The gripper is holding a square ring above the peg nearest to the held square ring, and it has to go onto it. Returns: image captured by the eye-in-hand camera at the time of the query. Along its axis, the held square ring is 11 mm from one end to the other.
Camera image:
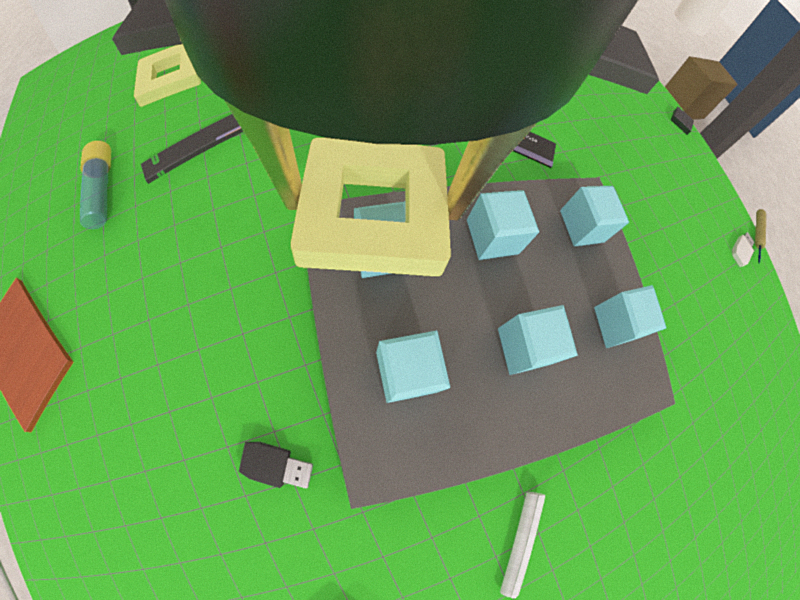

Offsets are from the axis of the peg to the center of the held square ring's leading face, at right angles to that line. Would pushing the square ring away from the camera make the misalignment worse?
No

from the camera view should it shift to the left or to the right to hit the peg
to the right

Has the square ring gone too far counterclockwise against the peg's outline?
No

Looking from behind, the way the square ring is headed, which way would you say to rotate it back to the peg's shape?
Counterclockwise.

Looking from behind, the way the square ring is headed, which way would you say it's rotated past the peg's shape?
Clockwise.

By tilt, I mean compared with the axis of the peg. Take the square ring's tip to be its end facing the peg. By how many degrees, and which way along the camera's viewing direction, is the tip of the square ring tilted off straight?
6.1° toward the camera

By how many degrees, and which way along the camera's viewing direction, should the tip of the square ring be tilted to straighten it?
6.1° away from the camera
